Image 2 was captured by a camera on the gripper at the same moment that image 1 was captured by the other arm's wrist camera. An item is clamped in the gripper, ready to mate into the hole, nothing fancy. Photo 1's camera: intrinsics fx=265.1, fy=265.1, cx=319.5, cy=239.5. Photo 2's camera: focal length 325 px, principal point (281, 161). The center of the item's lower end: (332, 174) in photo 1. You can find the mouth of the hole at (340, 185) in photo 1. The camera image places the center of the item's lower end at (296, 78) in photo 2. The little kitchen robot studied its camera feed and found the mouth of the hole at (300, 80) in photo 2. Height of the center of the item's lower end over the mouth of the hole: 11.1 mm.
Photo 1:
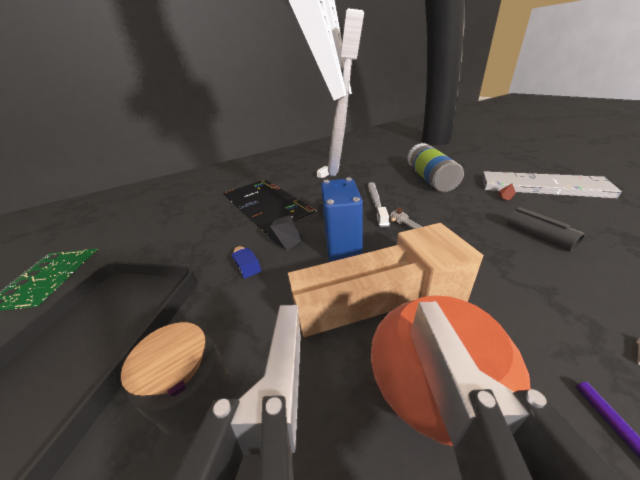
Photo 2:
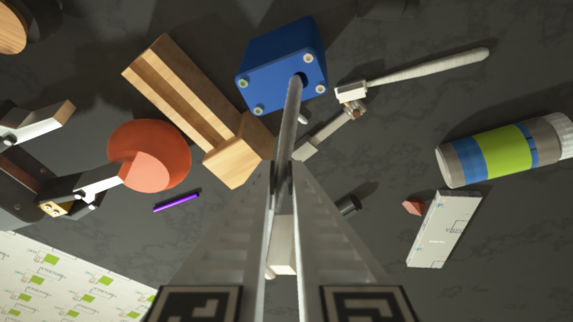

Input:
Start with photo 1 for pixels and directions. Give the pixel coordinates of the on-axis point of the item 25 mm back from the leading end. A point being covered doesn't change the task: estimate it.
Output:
(335, 148)
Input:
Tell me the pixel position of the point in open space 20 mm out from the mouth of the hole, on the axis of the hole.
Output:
(339, 164)
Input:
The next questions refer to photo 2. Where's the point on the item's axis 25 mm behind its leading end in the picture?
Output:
(292, 108)
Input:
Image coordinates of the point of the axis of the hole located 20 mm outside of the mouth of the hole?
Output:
(300, 95)
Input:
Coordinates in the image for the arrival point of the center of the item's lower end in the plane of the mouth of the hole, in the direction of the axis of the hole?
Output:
(297, 70)
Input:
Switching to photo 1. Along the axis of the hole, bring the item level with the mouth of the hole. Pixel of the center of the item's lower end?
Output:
(333, 185)
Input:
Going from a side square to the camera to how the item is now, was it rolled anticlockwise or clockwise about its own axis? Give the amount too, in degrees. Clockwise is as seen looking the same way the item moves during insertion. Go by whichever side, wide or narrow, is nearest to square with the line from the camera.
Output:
Unclear from this view: somewhere between 27 degrees clockwise and 16 degrees anticlockwise. A closer look or another angle would help.
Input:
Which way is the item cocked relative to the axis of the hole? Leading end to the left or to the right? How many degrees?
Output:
10 degrees left
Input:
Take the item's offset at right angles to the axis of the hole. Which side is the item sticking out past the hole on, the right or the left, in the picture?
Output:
left
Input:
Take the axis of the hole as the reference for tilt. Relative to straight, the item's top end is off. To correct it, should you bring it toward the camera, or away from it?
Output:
away
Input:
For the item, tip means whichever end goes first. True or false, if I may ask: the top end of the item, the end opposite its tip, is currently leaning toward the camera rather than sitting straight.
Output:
True
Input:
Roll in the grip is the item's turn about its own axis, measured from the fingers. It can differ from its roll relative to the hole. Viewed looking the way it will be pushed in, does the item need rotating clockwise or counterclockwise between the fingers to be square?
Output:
clockwise
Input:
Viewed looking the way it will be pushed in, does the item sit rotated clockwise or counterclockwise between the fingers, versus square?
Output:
counterclockwise
